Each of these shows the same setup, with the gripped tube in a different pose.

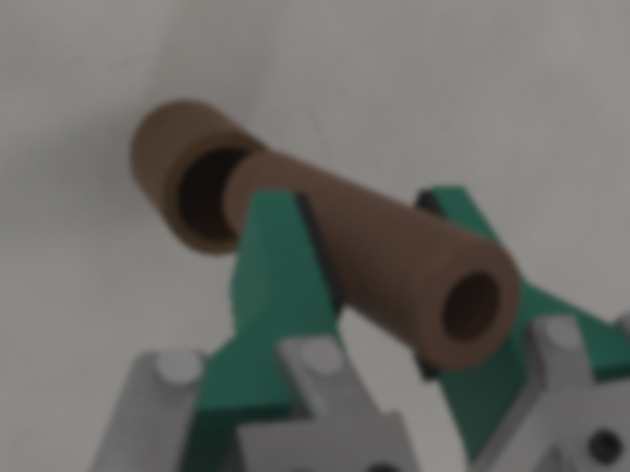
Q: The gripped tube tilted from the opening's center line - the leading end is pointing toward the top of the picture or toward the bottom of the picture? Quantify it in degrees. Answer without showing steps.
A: Down, 4°

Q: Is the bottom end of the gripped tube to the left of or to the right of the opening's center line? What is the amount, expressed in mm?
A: Right, 4 mm

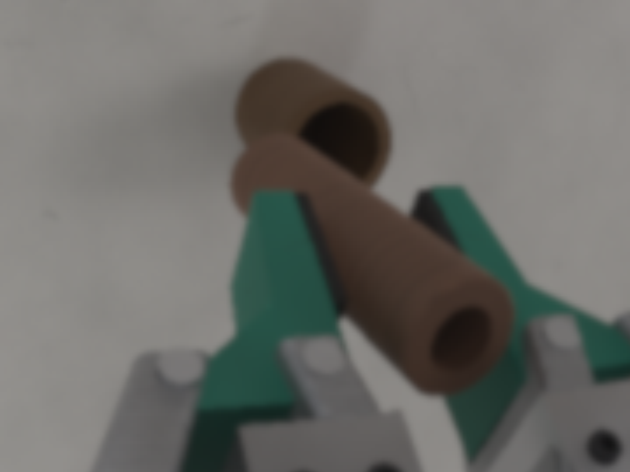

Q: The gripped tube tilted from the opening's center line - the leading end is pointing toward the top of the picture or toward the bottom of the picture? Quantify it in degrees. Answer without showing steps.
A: 0°

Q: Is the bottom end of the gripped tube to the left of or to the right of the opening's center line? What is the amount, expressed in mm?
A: Left, 16 mm

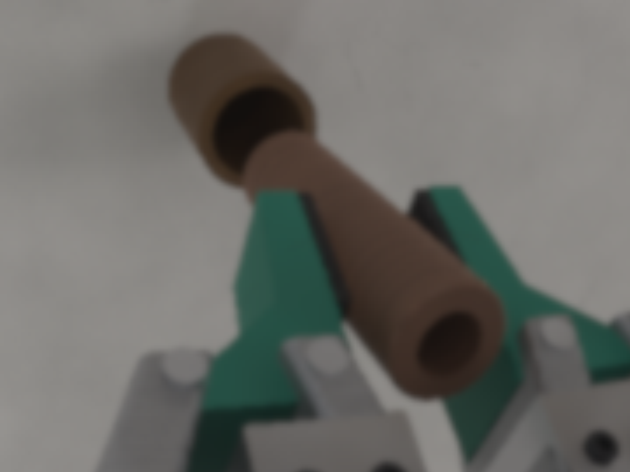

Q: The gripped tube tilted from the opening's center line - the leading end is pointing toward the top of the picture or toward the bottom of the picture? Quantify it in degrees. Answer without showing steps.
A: Down, 3°

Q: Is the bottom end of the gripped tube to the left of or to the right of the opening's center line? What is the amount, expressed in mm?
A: Right, 1 mm
